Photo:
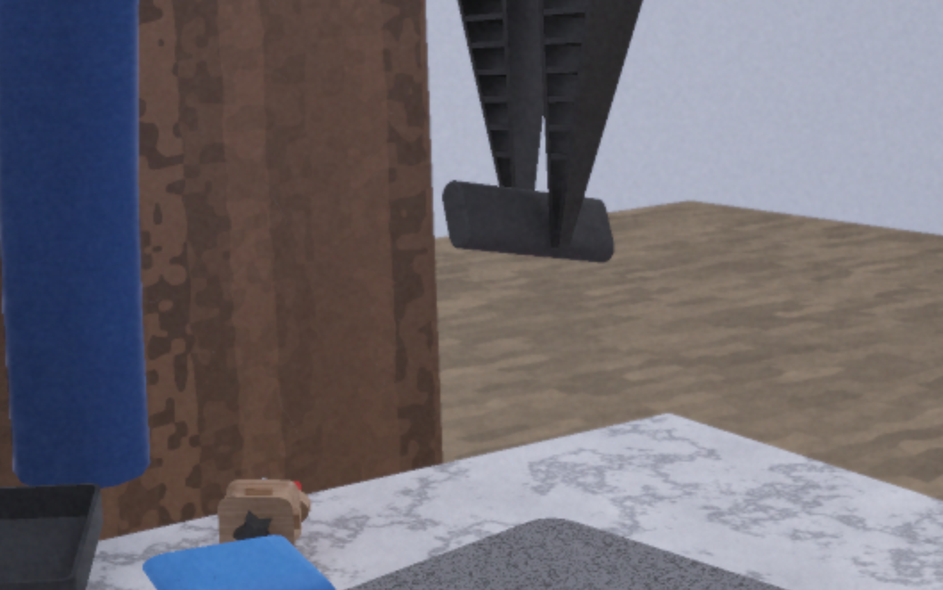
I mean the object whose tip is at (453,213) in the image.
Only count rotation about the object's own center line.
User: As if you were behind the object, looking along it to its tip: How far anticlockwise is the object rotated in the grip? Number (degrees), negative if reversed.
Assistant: -24
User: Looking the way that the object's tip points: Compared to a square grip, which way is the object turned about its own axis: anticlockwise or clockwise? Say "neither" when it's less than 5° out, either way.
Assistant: clockwise
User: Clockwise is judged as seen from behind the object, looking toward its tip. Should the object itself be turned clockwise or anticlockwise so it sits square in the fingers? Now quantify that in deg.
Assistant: anticlockwise, 24°
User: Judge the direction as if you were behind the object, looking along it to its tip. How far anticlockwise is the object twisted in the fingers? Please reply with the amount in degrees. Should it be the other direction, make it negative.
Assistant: -24
